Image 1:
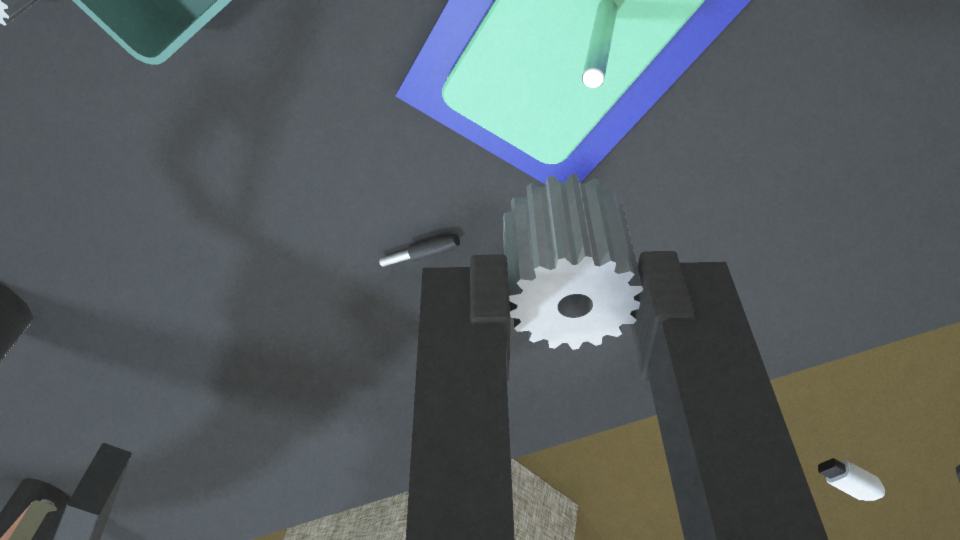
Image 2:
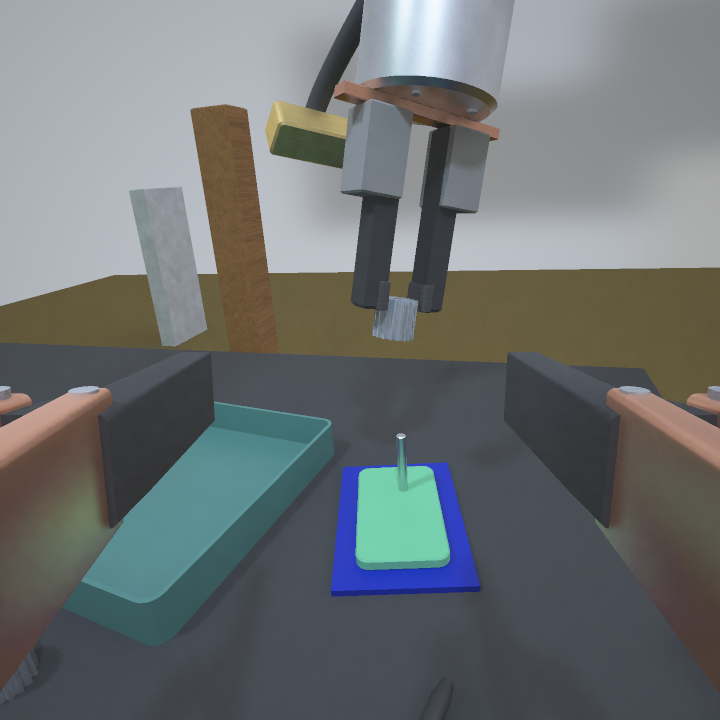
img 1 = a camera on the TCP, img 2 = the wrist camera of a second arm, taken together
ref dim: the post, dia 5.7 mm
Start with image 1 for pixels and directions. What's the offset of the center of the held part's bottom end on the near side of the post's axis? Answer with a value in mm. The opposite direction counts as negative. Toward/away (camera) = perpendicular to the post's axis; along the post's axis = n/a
5.2
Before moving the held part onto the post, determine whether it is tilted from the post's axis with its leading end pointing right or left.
Left
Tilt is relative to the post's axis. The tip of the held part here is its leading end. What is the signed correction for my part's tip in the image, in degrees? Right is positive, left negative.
12.9°
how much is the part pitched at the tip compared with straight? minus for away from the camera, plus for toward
-3.1°
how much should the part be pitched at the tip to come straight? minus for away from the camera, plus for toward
+3.1°
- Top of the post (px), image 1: [593, 78]
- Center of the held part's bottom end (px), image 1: [563, 222]
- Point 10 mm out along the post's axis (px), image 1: [588, 101]
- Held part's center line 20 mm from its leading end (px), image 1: [574, 299]
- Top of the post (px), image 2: [401, 435]
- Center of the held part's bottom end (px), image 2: [392, 336]
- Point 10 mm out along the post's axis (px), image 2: [400, 420]
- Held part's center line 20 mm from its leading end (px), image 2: [397, 301]
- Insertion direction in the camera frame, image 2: [0.07, 0.94, 0.34]
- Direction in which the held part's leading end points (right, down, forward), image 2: [-0.12, 0.97, 0.20]
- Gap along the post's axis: 59.7 mm
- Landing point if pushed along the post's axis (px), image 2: [396, 431]
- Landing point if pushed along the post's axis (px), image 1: [596, 60]
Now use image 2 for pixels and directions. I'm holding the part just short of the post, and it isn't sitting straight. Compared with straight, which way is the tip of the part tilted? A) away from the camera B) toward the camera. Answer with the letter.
B
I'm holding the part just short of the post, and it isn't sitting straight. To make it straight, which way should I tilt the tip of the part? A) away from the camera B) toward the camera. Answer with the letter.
A
